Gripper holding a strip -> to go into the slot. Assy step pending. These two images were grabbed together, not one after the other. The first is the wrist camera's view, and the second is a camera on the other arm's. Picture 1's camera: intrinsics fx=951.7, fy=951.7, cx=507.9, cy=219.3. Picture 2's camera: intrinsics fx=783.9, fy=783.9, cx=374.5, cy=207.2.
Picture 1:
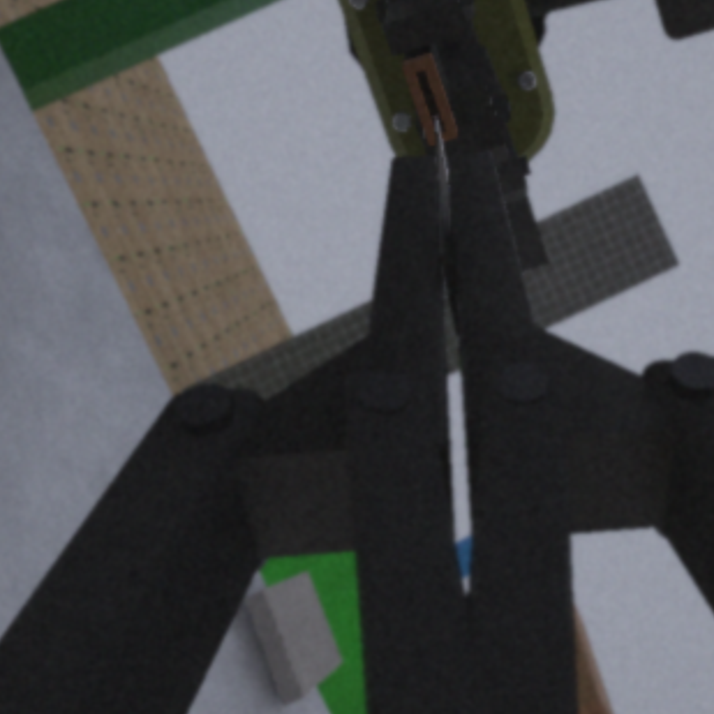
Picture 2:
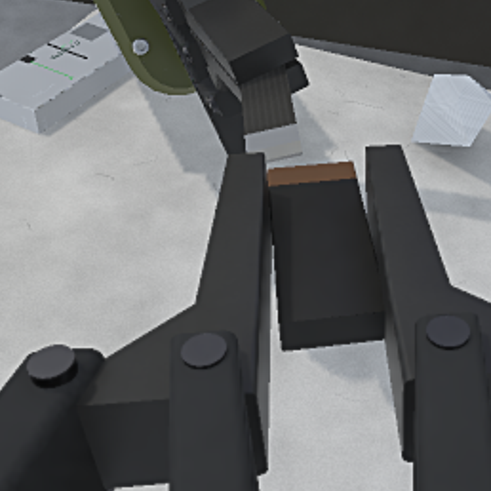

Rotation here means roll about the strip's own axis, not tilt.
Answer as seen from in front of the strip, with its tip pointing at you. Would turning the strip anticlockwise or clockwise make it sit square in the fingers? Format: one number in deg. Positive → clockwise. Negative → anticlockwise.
-7

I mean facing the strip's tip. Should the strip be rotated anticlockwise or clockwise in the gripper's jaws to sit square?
Anticlockwise

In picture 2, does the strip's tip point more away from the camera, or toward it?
Toward

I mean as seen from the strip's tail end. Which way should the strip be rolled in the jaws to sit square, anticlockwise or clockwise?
Clockwise
